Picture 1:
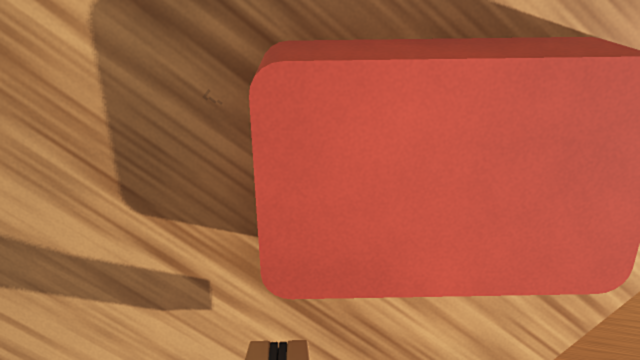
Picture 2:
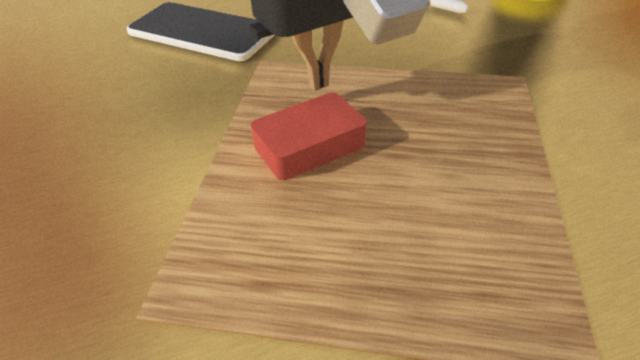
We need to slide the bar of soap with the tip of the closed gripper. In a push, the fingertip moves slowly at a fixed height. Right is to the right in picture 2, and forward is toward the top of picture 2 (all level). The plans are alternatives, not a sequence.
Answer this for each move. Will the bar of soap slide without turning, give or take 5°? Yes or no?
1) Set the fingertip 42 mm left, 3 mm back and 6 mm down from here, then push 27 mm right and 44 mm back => Yes
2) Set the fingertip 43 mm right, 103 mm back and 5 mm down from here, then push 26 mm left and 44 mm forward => No
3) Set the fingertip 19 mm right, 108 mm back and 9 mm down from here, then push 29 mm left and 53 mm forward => Yes
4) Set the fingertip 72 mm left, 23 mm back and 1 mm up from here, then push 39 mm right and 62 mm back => No
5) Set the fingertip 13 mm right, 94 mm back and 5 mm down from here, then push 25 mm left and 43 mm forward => Yes
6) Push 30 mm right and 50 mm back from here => No
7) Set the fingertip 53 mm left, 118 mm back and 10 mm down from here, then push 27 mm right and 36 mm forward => Yes
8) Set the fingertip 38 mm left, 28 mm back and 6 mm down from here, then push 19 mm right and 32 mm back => No
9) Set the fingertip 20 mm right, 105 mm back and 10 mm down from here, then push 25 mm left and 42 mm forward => Yes
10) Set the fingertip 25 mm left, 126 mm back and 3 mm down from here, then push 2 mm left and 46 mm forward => No
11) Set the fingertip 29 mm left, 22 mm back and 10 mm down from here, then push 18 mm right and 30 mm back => Yes
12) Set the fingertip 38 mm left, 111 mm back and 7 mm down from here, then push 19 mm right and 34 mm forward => Yes
